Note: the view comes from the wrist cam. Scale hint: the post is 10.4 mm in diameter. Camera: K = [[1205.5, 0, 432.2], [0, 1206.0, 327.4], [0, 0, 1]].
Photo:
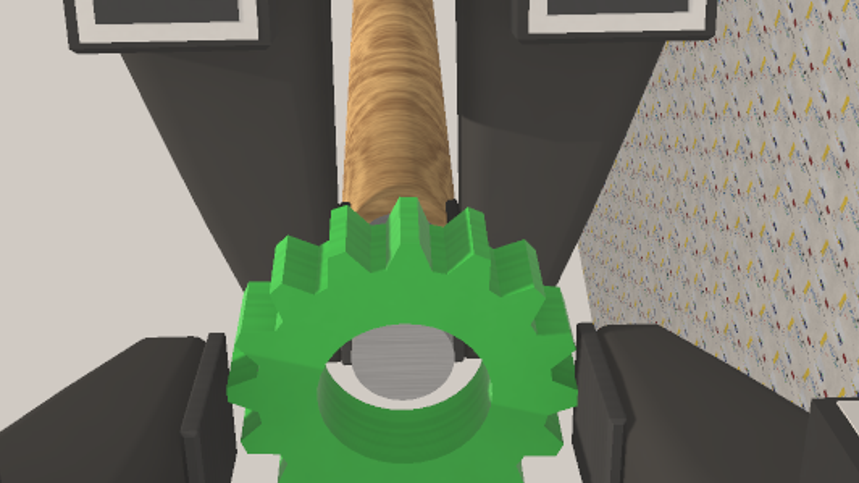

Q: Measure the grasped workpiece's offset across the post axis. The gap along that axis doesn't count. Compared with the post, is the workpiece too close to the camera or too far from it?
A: Too close

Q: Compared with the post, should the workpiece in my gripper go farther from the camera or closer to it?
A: It should go farther from the camera.

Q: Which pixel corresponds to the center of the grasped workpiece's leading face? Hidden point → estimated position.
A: (403, 344)

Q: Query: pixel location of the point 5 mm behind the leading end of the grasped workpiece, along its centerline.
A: (404, 381)

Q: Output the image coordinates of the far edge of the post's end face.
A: (404, 400)

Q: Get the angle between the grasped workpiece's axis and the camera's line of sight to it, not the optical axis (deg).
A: 34.7 degrees

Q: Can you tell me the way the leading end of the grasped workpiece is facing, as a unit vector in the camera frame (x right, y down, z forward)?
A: [-0.04, -0.56, 0.83]

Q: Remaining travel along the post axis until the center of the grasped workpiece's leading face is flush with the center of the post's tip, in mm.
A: 18.3 mm

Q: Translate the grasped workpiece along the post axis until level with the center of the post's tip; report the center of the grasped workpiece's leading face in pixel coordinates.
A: (400, 233)

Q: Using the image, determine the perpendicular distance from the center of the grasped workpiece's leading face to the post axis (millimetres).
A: 14.4 mm

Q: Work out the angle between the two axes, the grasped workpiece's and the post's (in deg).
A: 0.0 degrees
